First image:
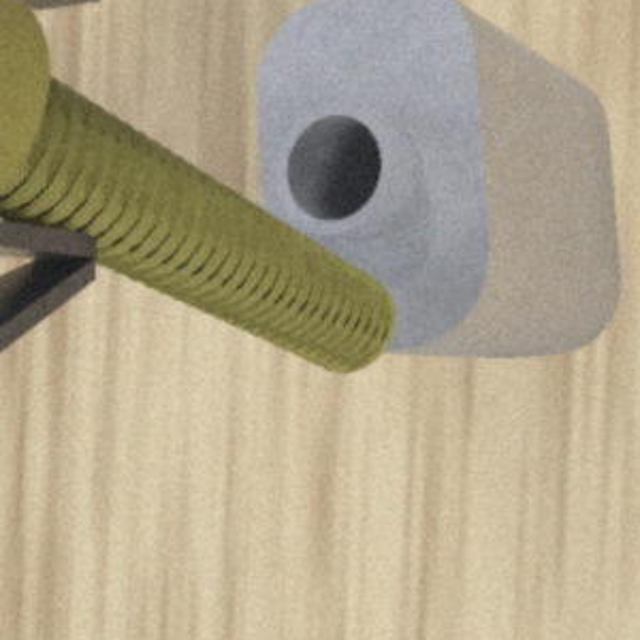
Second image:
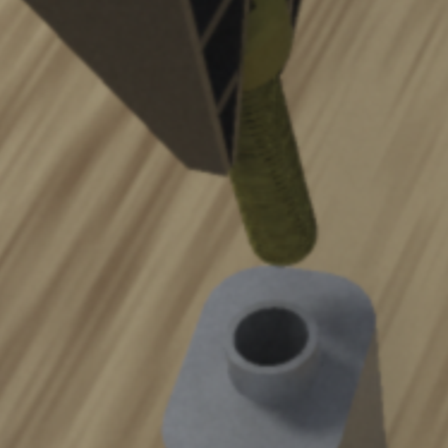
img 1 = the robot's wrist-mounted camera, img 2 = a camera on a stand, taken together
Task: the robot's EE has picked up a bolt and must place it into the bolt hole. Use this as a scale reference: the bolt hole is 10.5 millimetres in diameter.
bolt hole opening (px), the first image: (333, 168)
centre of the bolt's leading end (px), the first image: (350, 324)
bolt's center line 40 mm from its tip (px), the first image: (83, 179)
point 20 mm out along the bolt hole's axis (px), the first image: (223, 135)
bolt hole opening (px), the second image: (271, 336)
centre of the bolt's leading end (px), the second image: (283, 237)
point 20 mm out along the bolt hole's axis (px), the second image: (258, 244)
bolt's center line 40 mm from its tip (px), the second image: (244, 93)
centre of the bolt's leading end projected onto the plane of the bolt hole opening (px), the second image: (285, 249)
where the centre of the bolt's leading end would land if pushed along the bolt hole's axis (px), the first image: (362, 325)
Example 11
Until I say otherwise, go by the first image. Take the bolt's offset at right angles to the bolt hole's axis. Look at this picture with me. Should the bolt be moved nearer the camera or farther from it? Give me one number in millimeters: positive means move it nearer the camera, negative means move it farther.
-6.5 mm
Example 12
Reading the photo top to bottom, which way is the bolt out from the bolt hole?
Toward the bottom
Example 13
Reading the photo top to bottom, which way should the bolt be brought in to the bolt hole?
Toward the top
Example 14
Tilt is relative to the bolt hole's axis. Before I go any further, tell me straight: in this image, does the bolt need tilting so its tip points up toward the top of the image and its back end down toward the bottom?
Yes
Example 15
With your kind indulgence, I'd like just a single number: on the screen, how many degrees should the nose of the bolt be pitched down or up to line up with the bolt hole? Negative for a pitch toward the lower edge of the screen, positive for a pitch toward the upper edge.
+12.0°
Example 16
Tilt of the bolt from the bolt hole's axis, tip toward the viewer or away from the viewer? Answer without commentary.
toward
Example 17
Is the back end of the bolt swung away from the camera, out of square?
Yes
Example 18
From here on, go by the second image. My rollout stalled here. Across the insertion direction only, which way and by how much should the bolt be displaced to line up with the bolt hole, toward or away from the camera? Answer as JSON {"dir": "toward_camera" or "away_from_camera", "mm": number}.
{"dir": "toward_camera", "mm": 15.4}
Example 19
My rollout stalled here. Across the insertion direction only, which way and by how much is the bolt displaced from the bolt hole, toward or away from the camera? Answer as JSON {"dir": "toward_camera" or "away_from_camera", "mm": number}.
{"dir": "away_from_camera", "mm": 15.4}
